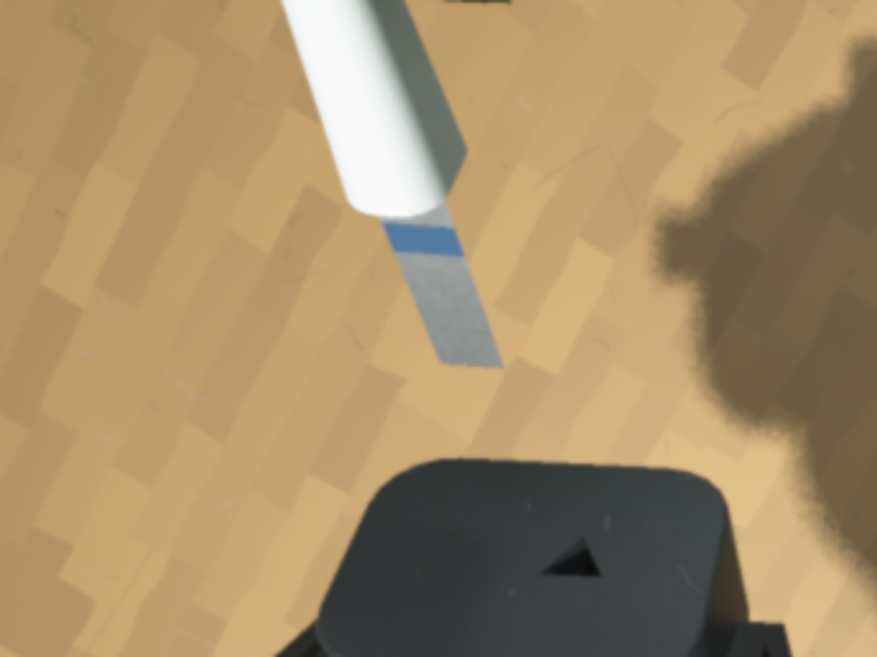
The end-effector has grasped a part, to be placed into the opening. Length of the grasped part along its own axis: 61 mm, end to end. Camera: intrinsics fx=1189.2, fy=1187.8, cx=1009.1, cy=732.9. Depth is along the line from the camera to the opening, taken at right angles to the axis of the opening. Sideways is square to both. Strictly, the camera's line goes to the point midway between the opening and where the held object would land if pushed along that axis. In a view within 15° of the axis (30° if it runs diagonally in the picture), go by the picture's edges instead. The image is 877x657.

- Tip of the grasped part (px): [477, 354]
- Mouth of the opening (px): [574, 561]
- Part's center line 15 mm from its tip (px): [409, 172]
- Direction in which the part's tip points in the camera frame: [-0.07, 0.54, 0.84]
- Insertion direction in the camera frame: [-0.04, 0.57, 0.82]
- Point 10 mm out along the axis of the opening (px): [545, 482]
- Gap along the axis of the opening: 25.2 mm
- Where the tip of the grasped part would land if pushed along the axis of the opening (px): [564, 578]
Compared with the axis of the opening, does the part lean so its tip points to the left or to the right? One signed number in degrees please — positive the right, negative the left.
0
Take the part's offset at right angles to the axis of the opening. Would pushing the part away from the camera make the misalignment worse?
No
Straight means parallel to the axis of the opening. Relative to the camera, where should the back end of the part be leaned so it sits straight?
Away from the camera
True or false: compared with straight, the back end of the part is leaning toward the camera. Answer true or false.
true
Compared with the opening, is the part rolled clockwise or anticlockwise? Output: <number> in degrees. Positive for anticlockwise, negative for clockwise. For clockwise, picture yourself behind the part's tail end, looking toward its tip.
0
